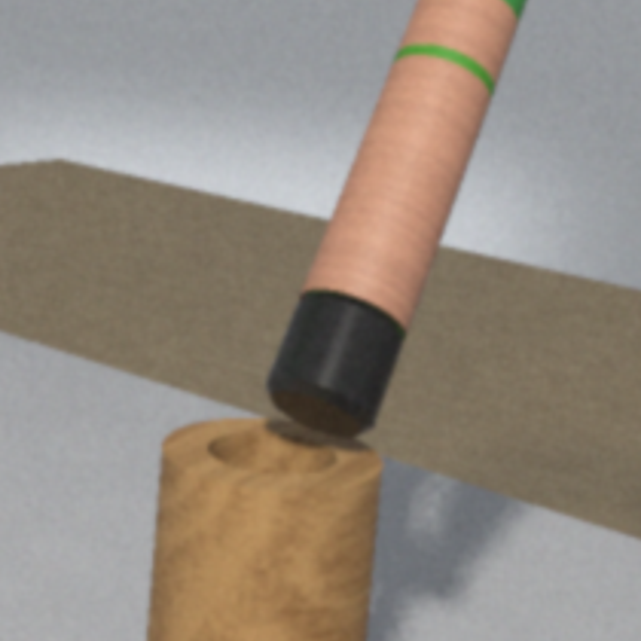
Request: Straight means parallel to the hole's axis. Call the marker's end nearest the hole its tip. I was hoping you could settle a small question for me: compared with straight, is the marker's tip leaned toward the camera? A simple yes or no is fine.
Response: Yes
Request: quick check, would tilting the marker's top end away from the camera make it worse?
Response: yes
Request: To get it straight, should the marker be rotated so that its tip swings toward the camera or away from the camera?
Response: Away from the camera
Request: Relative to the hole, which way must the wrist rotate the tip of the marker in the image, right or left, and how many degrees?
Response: Right, 16 degrees
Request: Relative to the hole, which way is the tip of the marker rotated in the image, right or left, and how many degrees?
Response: Left, 16 degrees
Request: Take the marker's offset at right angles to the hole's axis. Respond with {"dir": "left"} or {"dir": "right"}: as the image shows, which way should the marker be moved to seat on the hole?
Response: {"dir": "left"}
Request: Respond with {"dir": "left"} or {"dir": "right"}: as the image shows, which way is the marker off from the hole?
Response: {"dir": "right"}
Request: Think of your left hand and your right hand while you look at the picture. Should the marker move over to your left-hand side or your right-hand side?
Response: It should move over to the left-hand side.
